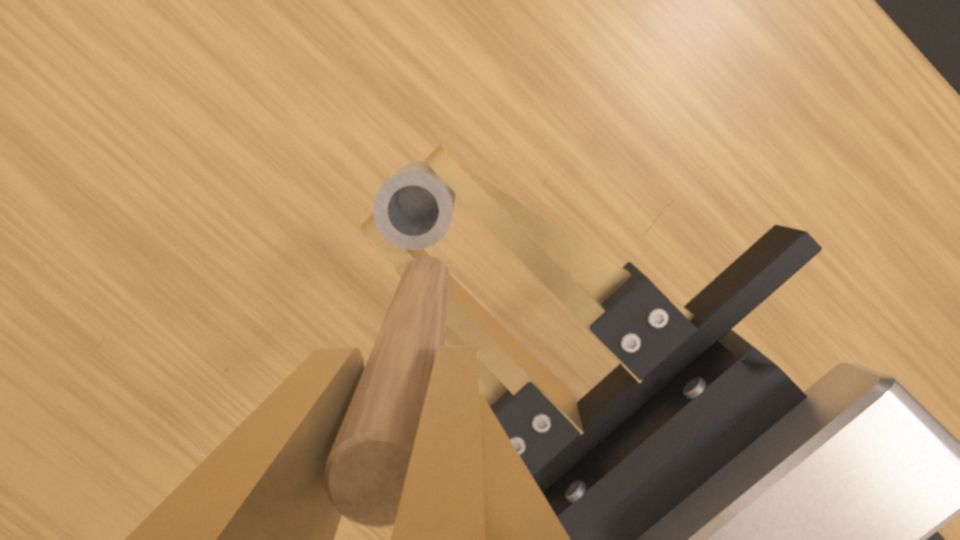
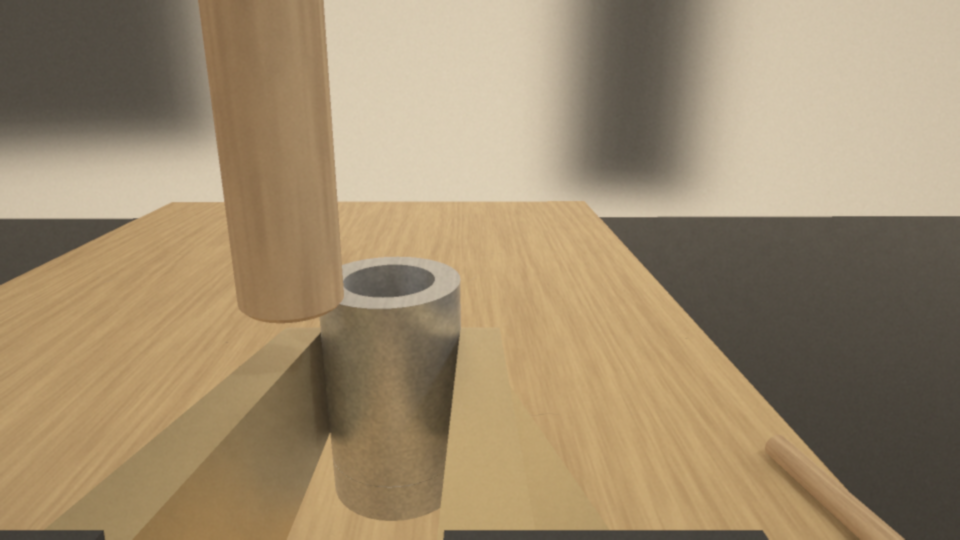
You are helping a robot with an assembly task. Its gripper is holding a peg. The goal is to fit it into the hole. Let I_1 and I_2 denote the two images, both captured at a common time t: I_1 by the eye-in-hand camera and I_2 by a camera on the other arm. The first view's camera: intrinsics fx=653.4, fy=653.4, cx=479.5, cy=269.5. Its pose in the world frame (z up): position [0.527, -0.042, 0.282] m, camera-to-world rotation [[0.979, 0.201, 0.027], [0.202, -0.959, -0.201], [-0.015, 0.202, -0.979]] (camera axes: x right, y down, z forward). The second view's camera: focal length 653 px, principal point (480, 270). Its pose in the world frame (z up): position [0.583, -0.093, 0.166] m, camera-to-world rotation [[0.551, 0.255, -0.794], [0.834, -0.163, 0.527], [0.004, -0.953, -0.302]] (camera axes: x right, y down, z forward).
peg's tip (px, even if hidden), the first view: (426, 278)
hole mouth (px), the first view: (413, 211)
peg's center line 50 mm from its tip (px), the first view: (406, 362)
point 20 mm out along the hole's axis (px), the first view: (404, 227)
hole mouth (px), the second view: (389, 280)
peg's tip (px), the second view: (292, 304)
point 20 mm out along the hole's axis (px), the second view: (380, 111)
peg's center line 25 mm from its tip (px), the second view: (267, 46)
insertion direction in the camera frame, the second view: [0.00, 0.94, 0.35]
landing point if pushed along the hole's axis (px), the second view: (294, 322)
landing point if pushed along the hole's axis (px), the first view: (427, 275)
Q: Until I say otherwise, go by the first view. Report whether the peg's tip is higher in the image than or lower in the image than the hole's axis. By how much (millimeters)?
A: lower, 15 mm
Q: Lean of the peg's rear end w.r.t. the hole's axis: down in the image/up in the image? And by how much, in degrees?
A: 0 deg
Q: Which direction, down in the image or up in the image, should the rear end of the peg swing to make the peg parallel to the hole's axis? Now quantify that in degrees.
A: 0 deg
